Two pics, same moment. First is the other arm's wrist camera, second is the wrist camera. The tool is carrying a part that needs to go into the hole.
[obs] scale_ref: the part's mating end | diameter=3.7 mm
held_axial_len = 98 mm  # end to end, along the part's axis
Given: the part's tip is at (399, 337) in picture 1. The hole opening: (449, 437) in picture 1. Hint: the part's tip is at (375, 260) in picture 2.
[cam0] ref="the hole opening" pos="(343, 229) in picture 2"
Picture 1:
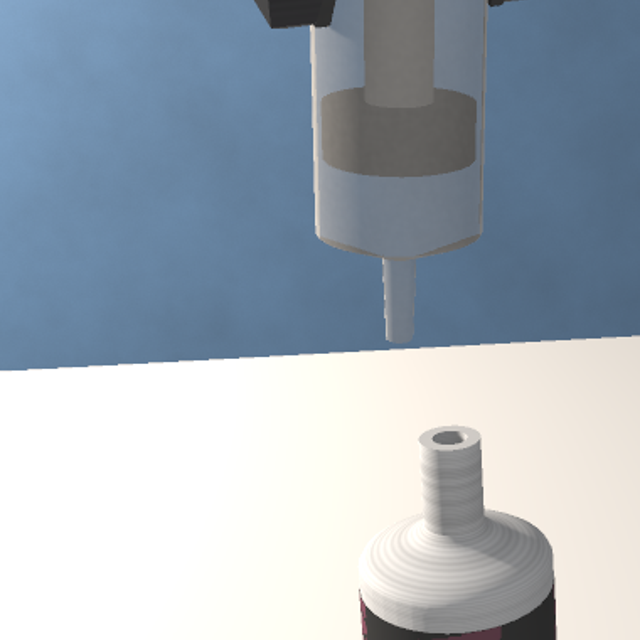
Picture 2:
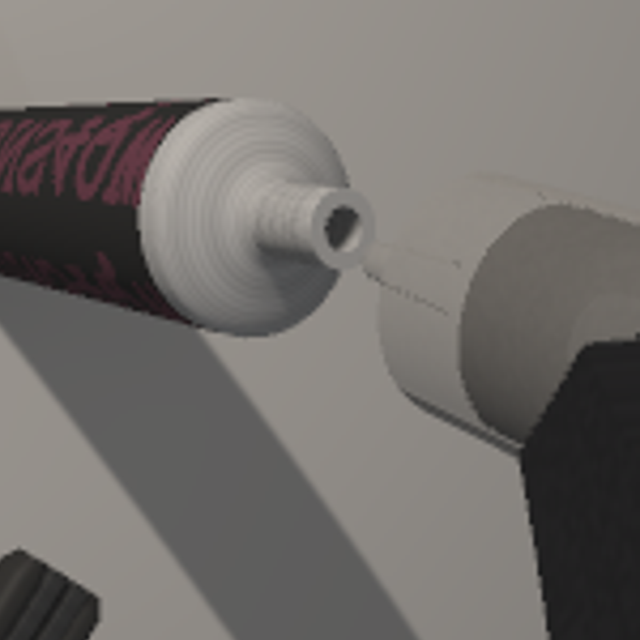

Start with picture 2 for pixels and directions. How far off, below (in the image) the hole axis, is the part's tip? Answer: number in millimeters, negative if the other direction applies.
+2.2

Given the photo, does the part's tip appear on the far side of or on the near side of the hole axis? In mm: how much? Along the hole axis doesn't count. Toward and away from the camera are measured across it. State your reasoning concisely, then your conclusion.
Picture 2: tip at (375, 260), hole at (343, 229)
Picture 1: tip at (399, 337), hole at (449, 437)
Let g be the gap along the axis, d the offset away from picture 2's camera, and s the offset downward in picture 2
s ≈ 2.2 mm
In picture 2 it looks 2.9 mm out along the axis: 0.57 g + 0.82 d - 0.01 s = 2.9
In picture 1 it looks 11.3 mm out along the axis: 0.92 g + 0.14 d - 0.36 s = 11.3
Solving: g = 14.1 mm, d = -6.2 mm
=> 6.2 mm to the near side

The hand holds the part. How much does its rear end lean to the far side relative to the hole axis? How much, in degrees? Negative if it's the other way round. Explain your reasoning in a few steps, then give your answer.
Tip at (375, 260)
20 mm back along its center line: (539, 321)
If it were straight, that would be at (540, 287)
The difference has a component of 4.1 px to the far side
At about 10.37 px/mm, that's 4.1 / 10.37 = 0.4 mm
Its rear end leans asin(0.4 / 20) = 1° that way, so its tip points to the near side
=> +1

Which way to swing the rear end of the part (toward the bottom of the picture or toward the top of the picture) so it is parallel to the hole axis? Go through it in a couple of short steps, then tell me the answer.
Tip at (375, 260)
20 mm back along its center line: (539, 321)
If it were straight, that would be at (540, 287)
The difference has a component of 33.6 px toward the bottom of the picture
At about 15.03 px/mm, that's 33.6 / 15.03 = 2.2 mm
Its rear end leans asin(2.2 / 20) = 6° that way, so its tip points toward the top of the picture
=> Up
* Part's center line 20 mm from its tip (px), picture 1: (399, 164)
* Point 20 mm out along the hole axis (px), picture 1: (441, 274)
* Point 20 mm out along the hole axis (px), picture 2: (483, 247)
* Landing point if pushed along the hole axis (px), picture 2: (284, 246)
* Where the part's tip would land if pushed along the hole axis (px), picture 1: (406, 455)

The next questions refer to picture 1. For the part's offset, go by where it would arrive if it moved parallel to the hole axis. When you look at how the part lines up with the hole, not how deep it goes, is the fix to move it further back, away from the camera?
Yes

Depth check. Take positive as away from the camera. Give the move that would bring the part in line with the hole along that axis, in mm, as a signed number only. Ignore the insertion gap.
+4.3
